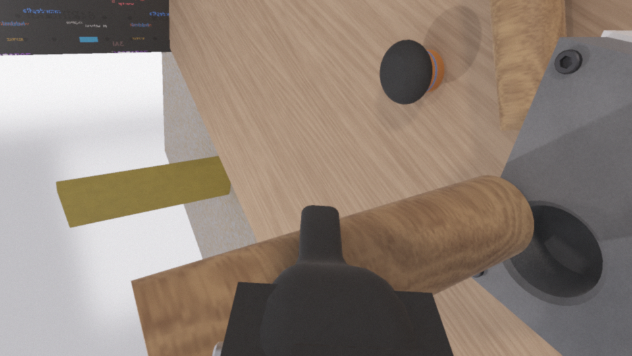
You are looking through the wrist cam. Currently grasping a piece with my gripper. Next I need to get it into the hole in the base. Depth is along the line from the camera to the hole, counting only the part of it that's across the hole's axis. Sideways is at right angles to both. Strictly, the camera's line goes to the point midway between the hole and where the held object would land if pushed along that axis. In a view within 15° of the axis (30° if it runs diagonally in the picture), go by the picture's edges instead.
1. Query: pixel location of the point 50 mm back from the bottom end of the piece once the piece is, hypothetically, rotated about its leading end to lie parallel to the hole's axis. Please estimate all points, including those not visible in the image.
(386, 255)
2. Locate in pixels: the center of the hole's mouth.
(545, 252)
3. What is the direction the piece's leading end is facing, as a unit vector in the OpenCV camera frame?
[0.86, -0.20, 0.48]
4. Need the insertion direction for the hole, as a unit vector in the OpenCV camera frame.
[0.86, -0.18, 0.48]
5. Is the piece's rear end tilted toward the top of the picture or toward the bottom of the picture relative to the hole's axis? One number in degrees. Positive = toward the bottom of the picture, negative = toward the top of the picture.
1
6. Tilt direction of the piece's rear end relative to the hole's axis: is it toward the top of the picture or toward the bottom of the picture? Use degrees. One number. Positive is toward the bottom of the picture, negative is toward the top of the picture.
1
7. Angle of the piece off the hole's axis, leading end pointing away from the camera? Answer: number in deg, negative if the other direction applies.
-1
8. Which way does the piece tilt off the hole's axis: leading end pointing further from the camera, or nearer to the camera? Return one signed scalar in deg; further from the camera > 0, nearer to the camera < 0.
-1
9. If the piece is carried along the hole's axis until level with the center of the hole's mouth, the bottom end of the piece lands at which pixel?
(493, 215)
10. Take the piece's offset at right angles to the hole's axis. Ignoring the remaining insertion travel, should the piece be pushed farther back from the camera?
No.
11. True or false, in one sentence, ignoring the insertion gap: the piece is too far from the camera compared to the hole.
True, it is too far from the camera.
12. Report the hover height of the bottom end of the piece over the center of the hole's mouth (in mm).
0.9 mm
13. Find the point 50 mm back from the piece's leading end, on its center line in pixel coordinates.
(385, 257)
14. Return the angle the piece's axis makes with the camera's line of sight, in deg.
40°
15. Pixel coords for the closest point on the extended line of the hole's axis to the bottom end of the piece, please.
(544, 253)
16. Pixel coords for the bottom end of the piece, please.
(492, 216)
